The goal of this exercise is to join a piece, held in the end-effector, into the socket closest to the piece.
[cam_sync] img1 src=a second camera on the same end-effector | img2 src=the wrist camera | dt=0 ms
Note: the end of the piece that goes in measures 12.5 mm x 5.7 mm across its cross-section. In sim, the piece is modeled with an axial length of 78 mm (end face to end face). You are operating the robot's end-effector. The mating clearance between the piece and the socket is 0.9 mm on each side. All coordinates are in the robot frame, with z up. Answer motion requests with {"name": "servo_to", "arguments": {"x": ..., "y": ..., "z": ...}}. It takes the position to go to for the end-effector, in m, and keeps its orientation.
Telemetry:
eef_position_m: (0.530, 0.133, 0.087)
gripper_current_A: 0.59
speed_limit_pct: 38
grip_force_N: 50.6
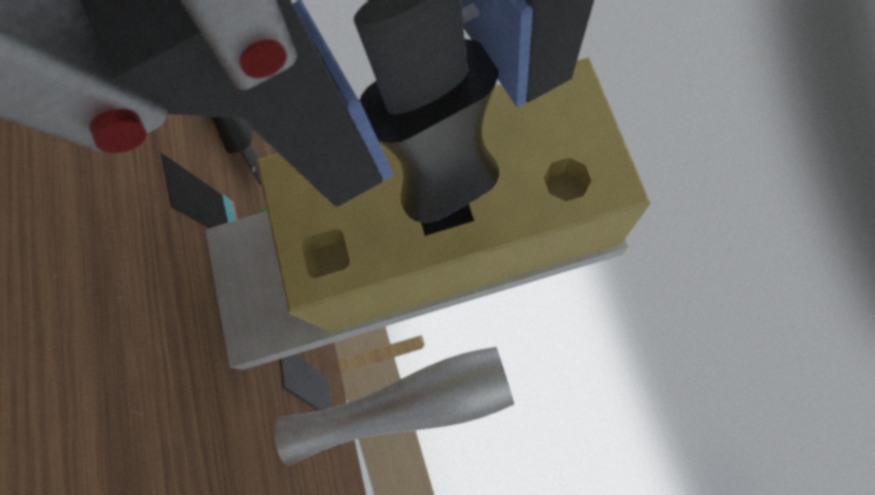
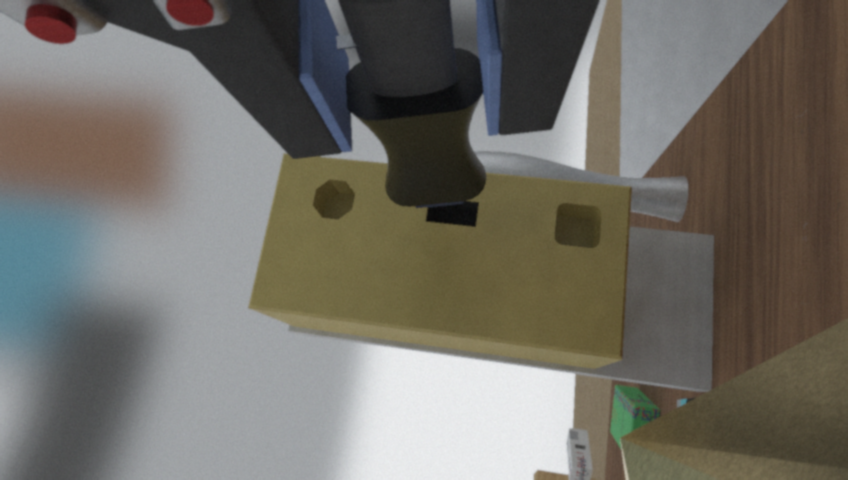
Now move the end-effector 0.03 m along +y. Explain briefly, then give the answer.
Now at (0.530, 0.133, 0.087)
Move by (0.000, 0.030, 0.000)
x: 0.530 + 0.000 = 0.530
y: 0.133 + 0.030 = 0.163
z: 0.087 + 0.000 = 0.087
Final answer: {"name": "servo_to", "arguments": {"x": 0.530, "y": 0.163, "z": 0.087}}
